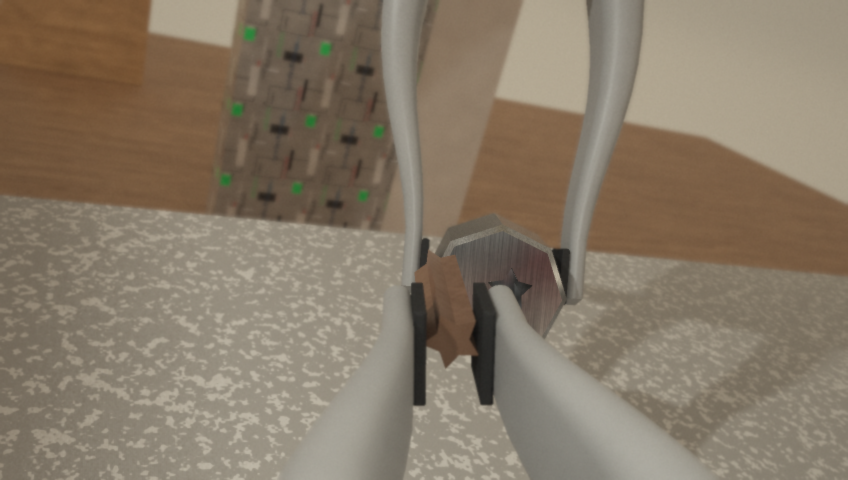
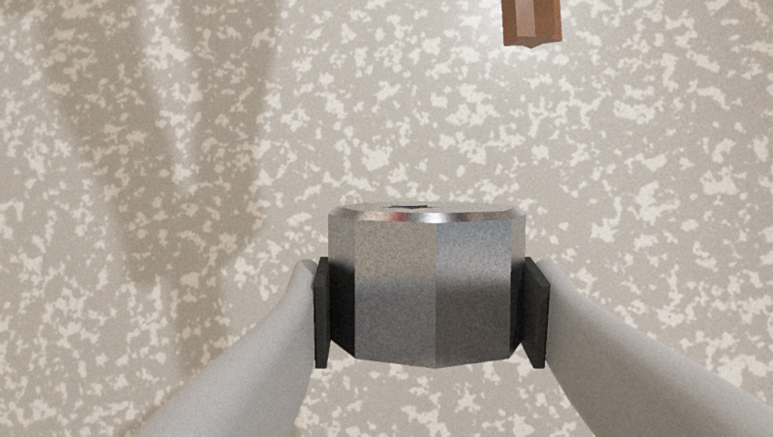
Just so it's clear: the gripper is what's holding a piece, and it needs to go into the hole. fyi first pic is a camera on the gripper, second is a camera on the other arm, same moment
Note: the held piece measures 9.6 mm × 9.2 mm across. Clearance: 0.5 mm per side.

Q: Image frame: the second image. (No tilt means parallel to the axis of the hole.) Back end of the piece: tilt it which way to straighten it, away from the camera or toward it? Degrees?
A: Toward the camera, 4.5°
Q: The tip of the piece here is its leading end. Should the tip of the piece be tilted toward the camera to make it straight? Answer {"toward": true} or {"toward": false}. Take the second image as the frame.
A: {"toward": false}
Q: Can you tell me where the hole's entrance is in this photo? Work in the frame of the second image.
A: (410, 206)
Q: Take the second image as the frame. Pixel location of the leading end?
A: (533, 41)
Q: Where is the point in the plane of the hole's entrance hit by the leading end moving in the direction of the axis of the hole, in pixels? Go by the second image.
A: (531, 210)
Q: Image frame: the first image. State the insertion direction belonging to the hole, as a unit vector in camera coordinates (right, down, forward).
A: [0.02, -0.15, 0.99]
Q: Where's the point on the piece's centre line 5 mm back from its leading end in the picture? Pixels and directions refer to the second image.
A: (532, 11)
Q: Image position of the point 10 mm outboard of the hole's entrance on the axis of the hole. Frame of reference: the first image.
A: (514, 300)
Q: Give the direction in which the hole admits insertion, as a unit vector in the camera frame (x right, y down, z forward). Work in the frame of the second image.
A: [0.00, 1.00, 0.07]
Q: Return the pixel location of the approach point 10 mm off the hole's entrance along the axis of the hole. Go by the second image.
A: (410, 152)
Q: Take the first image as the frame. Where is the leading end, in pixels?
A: (437, 269)
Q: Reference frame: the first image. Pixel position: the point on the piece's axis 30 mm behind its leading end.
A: (447, 319)
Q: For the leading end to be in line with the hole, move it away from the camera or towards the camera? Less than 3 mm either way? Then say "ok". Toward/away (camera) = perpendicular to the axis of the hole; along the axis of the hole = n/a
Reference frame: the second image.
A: away
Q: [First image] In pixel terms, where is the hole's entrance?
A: (509, 290)
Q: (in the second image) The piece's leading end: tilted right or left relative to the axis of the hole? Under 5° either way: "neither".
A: neither
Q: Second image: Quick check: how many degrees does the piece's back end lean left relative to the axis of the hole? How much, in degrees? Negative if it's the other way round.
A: 3.7
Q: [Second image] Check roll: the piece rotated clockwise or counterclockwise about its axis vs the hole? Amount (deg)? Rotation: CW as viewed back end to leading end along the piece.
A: counterclockwise, 28.1°
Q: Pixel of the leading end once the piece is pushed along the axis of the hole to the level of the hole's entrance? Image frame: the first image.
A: (436, 247)
